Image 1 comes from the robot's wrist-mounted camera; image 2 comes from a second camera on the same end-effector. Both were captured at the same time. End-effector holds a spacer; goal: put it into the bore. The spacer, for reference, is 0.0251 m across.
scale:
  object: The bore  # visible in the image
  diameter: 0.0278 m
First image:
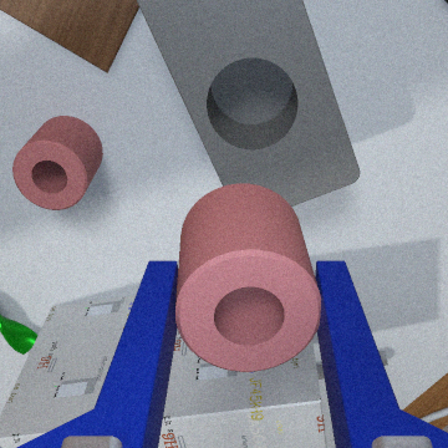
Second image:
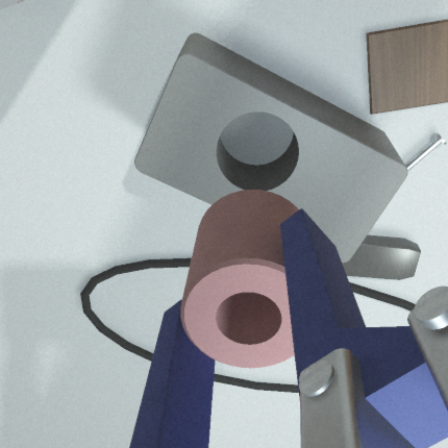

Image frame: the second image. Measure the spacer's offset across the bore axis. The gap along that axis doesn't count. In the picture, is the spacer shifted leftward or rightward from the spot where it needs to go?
It's shifted leftward.
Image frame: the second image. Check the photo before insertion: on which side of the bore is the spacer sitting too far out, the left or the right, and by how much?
The left, 1.8 mm
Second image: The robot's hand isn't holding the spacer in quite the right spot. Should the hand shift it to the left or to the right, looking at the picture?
It should shift it to the right.
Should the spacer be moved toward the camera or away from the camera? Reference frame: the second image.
away from the camera
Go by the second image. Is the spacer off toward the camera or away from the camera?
toward the camera
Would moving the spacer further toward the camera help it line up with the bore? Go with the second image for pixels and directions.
No
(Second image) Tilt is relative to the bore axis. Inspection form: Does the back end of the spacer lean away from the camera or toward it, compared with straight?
The back end leans 2° away from the camera.
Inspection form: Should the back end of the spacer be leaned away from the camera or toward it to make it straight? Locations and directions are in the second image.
The back end should be leaned 2° toward the camera.
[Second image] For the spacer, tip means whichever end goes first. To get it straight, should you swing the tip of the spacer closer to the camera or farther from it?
farther
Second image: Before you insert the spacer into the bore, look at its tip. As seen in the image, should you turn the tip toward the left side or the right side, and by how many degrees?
The left side, 2 degrees
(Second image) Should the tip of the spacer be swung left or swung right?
It should be swung left.
